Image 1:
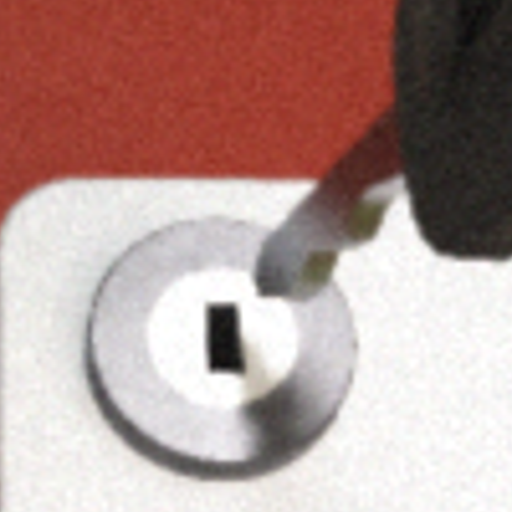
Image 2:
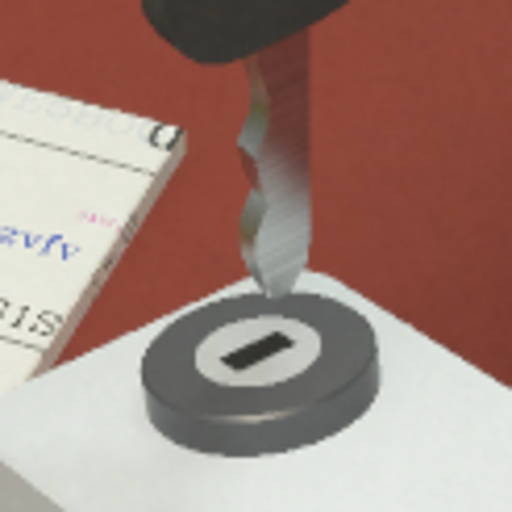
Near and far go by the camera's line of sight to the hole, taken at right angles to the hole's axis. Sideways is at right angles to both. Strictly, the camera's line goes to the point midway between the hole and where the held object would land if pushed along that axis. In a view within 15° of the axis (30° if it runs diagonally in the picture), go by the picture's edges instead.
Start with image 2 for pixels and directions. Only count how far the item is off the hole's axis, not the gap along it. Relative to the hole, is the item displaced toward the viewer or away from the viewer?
Toward the viewer
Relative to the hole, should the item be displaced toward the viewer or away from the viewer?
Away from the viewer
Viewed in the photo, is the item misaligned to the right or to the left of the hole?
Right
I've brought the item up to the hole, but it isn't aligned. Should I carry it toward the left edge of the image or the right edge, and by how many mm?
The left edge, 2.3 mm
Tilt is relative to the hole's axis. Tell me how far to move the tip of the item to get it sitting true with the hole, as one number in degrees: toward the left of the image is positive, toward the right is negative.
-5.7°
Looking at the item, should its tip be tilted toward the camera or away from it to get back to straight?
toward
